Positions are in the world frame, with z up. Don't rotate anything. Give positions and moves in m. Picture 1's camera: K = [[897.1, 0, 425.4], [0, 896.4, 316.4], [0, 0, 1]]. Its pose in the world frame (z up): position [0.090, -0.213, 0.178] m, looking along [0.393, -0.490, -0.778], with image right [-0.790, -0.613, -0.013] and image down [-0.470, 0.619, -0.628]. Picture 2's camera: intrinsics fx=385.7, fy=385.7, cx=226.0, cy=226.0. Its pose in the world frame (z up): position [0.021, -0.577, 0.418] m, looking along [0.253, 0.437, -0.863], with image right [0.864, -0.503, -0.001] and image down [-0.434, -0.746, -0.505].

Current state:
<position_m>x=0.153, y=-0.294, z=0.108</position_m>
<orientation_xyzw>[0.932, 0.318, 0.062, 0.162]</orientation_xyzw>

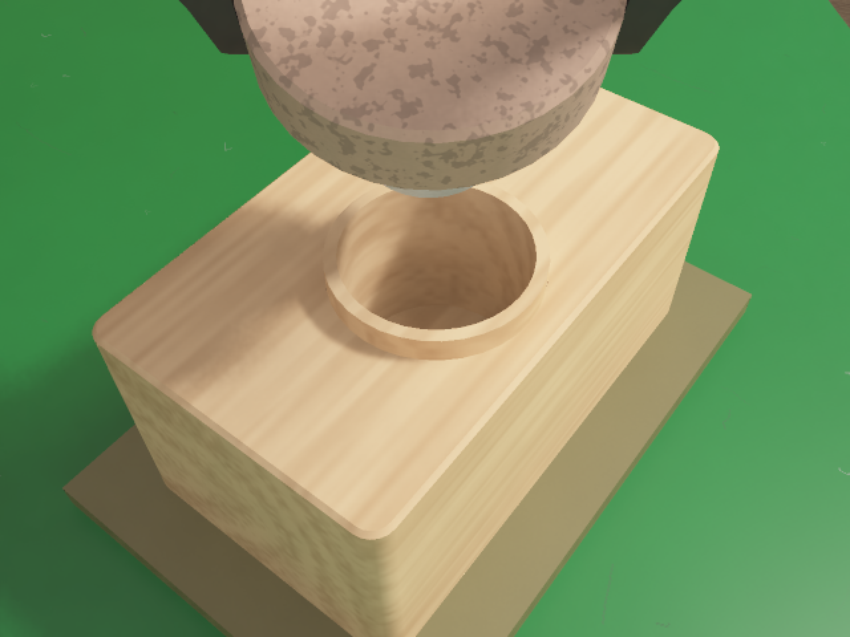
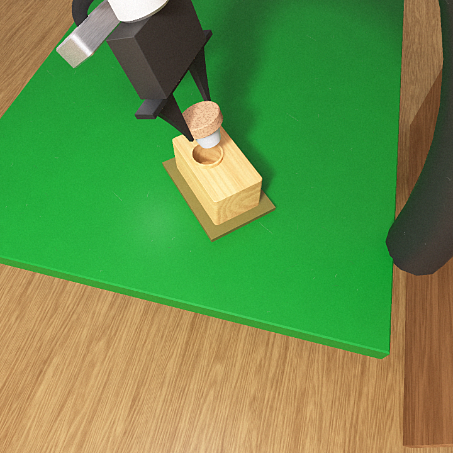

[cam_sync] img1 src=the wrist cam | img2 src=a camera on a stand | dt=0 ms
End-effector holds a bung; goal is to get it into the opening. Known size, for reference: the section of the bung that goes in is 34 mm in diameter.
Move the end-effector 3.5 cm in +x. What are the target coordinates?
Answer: x=0.188, y=-0.294, z=0.108
